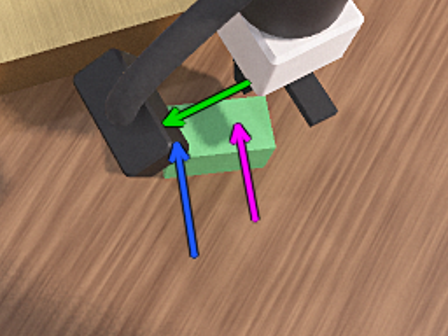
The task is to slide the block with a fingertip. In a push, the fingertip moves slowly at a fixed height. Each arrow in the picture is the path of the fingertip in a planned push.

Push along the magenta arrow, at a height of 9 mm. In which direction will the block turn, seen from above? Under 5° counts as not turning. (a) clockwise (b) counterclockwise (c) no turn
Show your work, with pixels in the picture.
The push goes from [255, 219] to [237, 126].
In the picture, it goes mostly up.
The center of mass is at [213, 137]. Projected to the push's height, it's at [212, 142].
The push's line passes right of the center of mass.
Pushing up, right of the center of mass, turns it counterclockwise.
Answer: b
